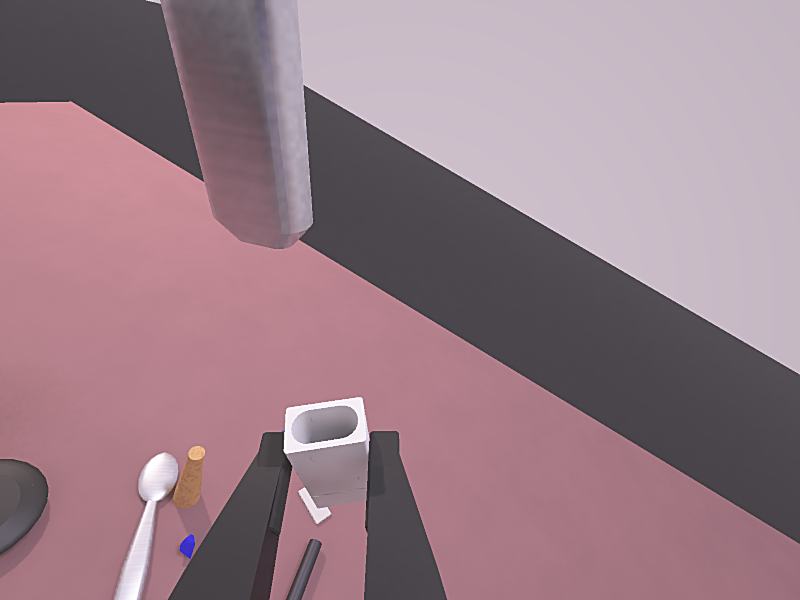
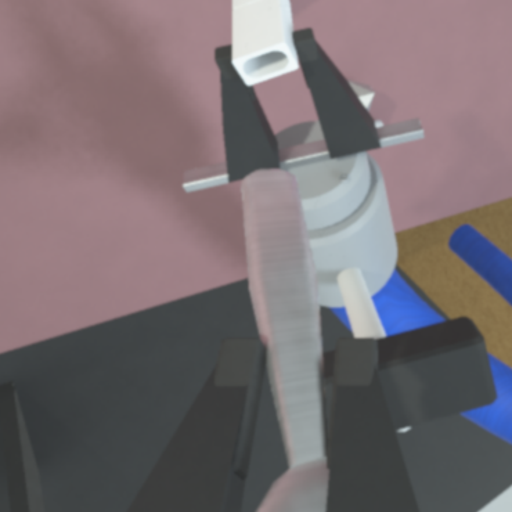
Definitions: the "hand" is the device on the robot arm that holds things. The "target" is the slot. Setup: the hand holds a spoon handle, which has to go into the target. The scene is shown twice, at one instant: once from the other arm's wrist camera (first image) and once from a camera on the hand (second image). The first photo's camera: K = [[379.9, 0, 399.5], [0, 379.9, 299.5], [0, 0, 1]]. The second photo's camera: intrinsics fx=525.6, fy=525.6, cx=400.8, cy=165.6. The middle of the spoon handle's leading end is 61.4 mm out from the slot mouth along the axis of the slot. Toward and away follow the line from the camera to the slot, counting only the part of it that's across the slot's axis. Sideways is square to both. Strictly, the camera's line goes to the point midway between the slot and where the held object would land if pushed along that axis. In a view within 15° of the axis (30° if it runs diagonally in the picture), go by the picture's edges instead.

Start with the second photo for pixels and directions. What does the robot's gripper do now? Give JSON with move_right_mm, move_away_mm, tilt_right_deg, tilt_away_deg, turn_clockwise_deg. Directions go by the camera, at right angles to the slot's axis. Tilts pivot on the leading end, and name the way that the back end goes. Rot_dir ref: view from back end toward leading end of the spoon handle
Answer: {"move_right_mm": 1.5, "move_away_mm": 3.3, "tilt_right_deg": -3, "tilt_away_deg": 10, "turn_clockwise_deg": -25}
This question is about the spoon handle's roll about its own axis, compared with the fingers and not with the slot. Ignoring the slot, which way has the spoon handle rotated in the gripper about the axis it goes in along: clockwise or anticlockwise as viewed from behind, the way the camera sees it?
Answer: clockwise
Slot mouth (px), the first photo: [325, 423]
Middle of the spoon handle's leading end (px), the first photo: [266, 238]
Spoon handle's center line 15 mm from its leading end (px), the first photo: [251, 146]
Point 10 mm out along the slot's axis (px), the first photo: [318, 406]
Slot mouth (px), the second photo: [265, 64]
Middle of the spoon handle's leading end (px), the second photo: [268, 175]
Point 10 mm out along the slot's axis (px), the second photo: [266, 80]
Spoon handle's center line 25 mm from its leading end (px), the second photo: [276, 231]
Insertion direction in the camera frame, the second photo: [-0.21, -0.73, 0.65]
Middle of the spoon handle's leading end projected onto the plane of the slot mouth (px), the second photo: [261, 57]
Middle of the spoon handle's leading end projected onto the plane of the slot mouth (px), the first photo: [324, 412]
